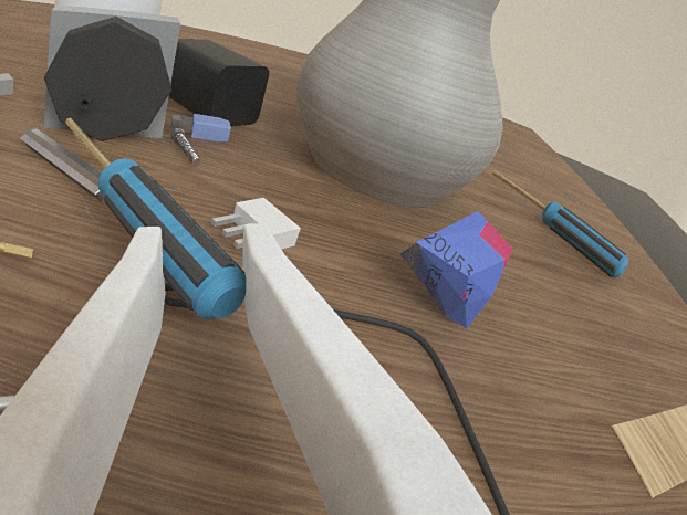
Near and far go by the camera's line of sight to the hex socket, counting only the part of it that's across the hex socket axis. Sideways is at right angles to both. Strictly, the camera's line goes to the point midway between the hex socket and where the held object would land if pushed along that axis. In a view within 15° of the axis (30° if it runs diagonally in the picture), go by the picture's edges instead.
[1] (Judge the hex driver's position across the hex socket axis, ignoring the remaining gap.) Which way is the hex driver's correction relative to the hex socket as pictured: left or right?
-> Right
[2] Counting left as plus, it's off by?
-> 4.7 mm
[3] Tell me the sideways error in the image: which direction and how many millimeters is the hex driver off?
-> Left, 4.7 mm
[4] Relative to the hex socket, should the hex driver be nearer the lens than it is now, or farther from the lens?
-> Farther
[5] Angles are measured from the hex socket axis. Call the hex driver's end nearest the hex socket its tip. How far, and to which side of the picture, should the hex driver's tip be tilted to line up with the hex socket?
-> 26° to the right
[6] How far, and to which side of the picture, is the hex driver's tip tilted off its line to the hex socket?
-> 26° to the left
